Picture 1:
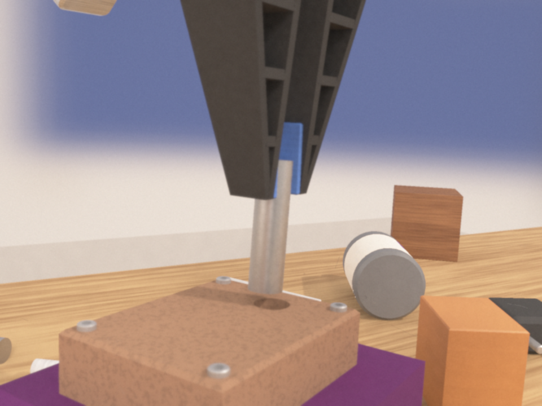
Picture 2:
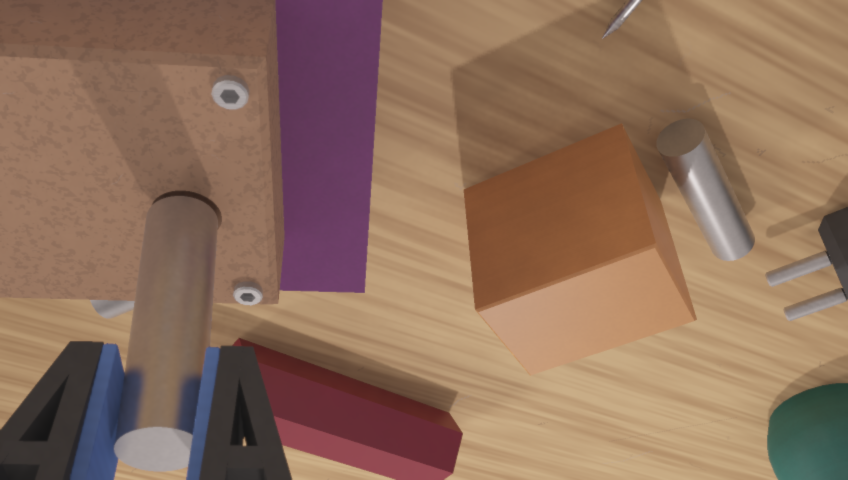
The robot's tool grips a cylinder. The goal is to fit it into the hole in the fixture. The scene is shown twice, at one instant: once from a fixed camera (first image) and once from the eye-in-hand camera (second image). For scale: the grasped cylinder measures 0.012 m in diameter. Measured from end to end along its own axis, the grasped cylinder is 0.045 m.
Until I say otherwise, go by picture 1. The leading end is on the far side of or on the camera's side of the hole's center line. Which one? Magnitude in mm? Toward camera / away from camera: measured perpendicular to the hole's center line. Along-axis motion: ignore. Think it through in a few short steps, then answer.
Picture 1: leading end at [265, 289], hole at [271, 303]
Picture 2: leading end at [182, 221], hole at [186, 215]
Let g be the gap along the axis, d the offset away from picture 1's camera, and s the offset to the right in picture 1
s ≈ -2.5 mm
In picture 1 it looks 4.7 mm out along the axis: 0.95 g + 0.31 d = 4.7
In picture 2 it looks 1.0 mm out along the axis: 0.73 g - 0.5 d + 0.47 s = 1.0
Solving: g = 4.3 mm, d = 1.9 mm
Answer: 1.9 mm to the far side
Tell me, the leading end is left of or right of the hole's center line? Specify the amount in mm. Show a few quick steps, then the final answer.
Leading end at [265, 289], hole at [271, 303]
Gap along the axis ≈ 4.3 mm
Pushed straight in, it lands at [264, 301]
Its miss has a component of 7.2 px left
Scale that way ≈ 2.92 px/mm
Offset = 7.2 / 2.92 = 2.5 mm
Answer: 2.5 mm left
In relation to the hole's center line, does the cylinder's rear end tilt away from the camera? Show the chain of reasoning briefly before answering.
Leading end at [265, 289]
20 mm back along its center line: [269, 232]
If it were straight, that would be at [267, 232]
The difference has a component of 0.7 px away from the camera
At about 0.58 px/mm, that's 0.7 / 0.58 = 1.2 mm
Its rear end leans asin(1.2 / 20) = 3° that way, so its leading end points towards the camera
Answer: Yes
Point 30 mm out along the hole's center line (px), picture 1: [275, 217]
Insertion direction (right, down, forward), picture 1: [-0.04, 0.99, 0.15]
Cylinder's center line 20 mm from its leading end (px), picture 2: [173, 311]
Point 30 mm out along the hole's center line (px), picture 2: [159, 353]
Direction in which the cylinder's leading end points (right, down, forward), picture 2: [-0.11, -0.74, 0.67]
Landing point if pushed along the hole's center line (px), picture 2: [185, 203]
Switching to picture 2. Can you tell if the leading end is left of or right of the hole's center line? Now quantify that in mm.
0.5 mm left
